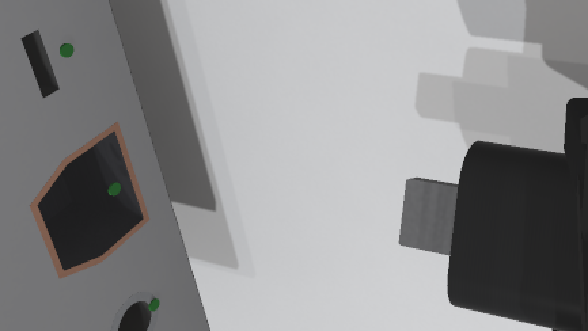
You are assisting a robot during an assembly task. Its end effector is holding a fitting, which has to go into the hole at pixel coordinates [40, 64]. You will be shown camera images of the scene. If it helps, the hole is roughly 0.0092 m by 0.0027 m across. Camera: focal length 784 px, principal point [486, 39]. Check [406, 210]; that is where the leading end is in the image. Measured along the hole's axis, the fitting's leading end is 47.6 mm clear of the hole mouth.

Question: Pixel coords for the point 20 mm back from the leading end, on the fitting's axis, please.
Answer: [548, 237]
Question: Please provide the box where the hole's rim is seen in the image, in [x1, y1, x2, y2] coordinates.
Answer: [20, 29, 59, 98]
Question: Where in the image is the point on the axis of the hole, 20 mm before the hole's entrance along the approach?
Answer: [158, 83]
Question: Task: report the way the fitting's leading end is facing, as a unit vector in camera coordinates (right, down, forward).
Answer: [-0.93, -0.10, 0.34]
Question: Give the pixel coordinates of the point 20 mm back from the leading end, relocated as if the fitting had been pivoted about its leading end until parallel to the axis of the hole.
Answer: [548, 239]
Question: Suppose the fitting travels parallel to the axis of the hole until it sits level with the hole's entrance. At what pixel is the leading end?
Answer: [132, 154]
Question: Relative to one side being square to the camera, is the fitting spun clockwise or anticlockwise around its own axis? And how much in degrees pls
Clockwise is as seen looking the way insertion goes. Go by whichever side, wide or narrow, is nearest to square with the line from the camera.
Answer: Anticlockwise, 12°
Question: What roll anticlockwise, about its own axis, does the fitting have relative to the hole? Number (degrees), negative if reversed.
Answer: -31
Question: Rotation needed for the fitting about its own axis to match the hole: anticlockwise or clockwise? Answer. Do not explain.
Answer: Anticlockwise
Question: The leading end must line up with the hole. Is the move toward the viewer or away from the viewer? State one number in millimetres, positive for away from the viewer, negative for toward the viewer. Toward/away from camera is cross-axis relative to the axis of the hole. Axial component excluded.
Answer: -20
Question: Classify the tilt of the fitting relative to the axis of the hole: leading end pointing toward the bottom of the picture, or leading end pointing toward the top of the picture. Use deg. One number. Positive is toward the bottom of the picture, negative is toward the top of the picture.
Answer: 1
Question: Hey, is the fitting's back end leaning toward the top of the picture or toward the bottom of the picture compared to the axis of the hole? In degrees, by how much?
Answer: Up, 1°
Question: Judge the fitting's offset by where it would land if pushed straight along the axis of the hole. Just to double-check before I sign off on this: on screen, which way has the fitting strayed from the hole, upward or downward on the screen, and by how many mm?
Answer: Downward, 10 mm
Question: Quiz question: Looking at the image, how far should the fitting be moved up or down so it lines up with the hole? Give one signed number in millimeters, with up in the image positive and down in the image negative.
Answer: +10 mm
